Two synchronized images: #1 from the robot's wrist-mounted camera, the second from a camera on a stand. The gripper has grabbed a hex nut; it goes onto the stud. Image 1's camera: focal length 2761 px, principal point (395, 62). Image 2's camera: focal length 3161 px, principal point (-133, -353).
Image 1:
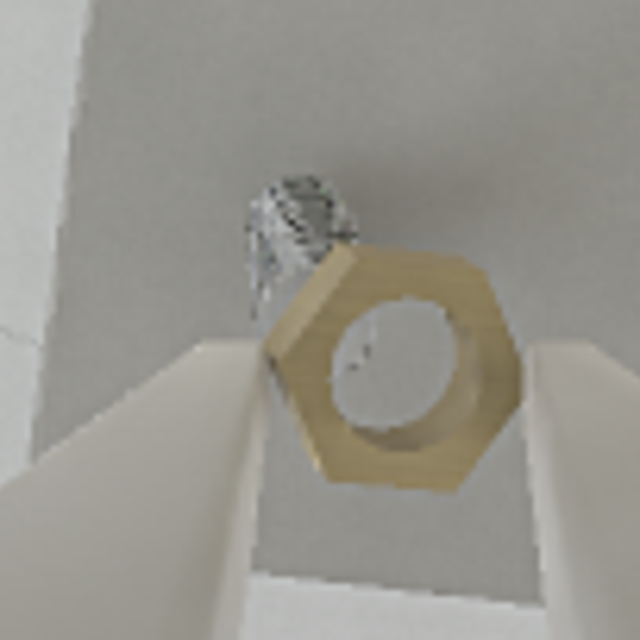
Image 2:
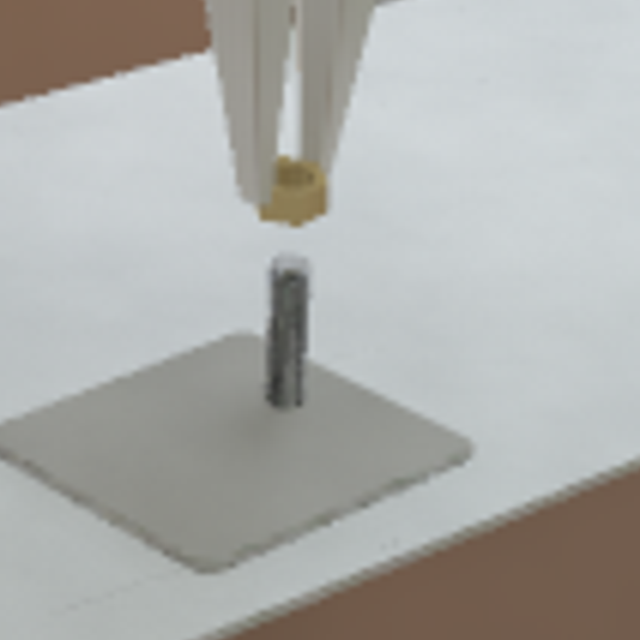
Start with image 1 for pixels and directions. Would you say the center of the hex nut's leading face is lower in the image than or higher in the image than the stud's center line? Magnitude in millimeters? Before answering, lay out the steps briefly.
Leading end at (383, 355), stud at (317, 322)
Gap along the axis ≈ 12.6 mm
Pushed straight on, it lands at (369, 304)
Its miss has a component of 16.9 px toward the top of the picture
Scale that way ≈ 15.37 px/mm
Offset = 16.9 / 15.37 = 1.1 mm
Answer: Higher, 1.1 mm

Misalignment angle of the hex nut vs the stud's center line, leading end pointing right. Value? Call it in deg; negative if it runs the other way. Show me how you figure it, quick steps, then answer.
Leading end at (383, 355)
10 mm back along its center line: (418, 386)
If it were straight, that would be at (395, 401)
The difference has a component of 23.2 px right
At about 18.02 px/mm, that's 23.2 / 18.02 = 1.3 mm
Its rear end leans asin(1.3 / 10) = 7° that way, so its leading end points left
Answer: -7

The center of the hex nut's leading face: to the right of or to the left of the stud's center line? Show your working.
Leading end at (383, 355), stud at (317, 322)
Gap along the axis ≈ 12.6 mm
Pushed straight on, it lands at (369, 304)
Its miss has a component of 51.3 px right
Scale that way ≈ 15.76 px/mm
Offset = 51.3 / 15.76 = 3.3 mm
Answer: Right
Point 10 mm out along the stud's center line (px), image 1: (325, 363)
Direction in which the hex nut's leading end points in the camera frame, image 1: [-0.20, -0.07, 0.98]
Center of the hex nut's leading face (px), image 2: (288, 207)
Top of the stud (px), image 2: (290, 262)
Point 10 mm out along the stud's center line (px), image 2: (293, 213)
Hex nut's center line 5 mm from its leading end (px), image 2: (289, 184)
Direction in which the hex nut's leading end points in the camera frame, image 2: [0.01, 0.92, 0.38]
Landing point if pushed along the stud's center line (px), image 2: (285, 269)
